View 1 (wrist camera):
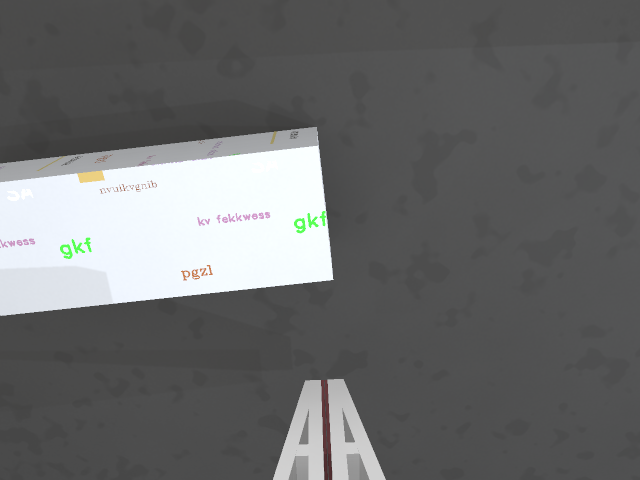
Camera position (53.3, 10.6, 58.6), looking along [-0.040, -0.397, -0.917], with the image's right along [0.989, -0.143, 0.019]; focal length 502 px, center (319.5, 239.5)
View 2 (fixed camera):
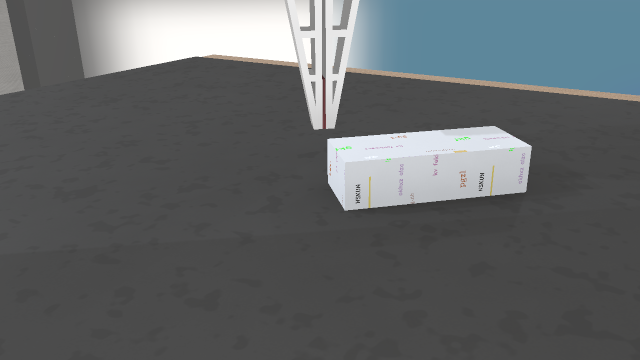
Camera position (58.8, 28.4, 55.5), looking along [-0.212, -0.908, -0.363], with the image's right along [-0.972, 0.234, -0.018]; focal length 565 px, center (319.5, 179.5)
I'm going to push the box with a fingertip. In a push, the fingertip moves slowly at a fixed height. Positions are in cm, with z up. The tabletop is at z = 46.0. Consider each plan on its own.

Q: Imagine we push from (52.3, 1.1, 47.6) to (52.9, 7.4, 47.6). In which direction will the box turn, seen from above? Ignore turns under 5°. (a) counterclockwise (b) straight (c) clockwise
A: a

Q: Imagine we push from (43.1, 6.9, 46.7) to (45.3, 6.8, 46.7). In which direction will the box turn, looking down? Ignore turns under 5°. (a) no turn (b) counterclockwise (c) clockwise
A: a

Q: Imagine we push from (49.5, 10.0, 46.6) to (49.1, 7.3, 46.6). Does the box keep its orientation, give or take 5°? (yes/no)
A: yes

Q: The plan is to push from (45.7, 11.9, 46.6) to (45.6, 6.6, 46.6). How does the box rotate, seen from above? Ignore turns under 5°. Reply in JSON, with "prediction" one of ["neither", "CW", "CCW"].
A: {"prediction": "CCW"}

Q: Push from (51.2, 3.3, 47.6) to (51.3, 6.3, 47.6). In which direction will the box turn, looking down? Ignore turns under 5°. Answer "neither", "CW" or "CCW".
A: CCW

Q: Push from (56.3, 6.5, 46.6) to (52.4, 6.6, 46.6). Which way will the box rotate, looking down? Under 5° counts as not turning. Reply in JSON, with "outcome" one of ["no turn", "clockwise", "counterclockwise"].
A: {"outcome": "no turn"}

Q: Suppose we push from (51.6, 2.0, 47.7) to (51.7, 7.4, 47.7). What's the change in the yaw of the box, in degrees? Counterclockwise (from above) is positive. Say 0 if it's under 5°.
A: 33

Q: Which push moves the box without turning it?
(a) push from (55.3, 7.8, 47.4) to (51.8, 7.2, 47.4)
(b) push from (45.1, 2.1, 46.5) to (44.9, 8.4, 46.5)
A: (a)
